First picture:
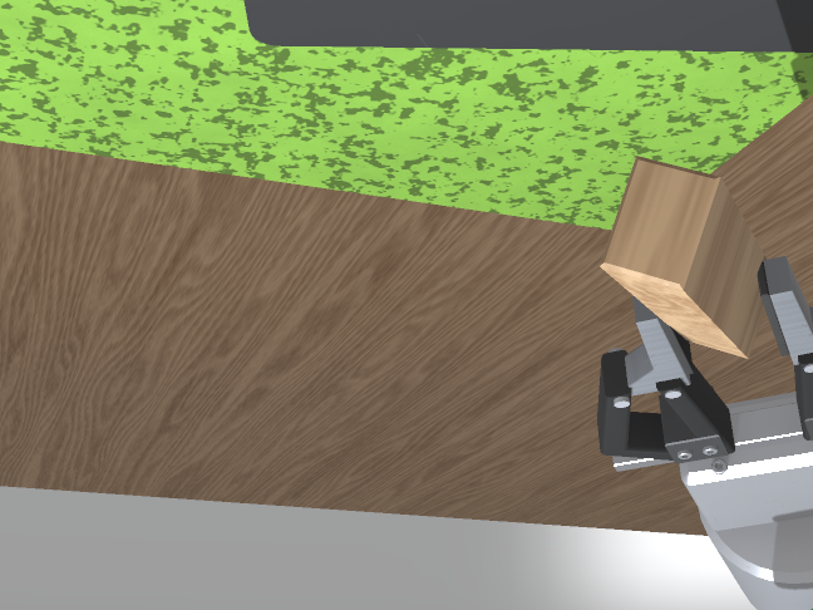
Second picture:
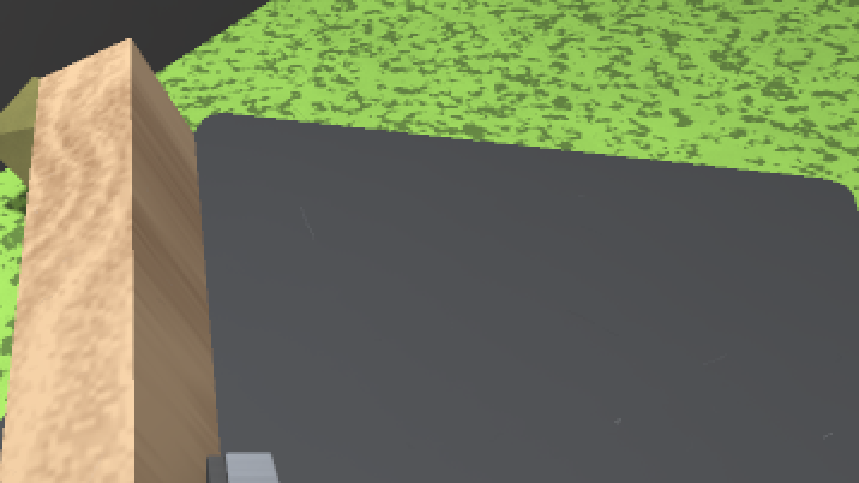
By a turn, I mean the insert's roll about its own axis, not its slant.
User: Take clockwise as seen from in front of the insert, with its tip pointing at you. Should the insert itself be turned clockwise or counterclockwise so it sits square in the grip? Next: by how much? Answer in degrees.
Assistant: Counterclockwise, 28.5°
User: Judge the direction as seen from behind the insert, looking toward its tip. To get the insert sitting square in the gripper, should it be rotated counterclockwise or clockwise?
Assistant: Clockwise
